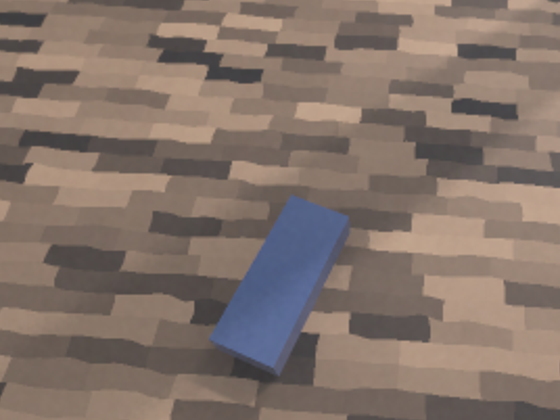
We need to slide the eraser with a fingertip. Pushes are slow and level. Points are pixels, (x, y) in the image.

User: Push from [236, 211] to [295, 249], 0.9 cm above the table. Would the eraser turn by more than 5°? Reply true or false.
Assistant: true
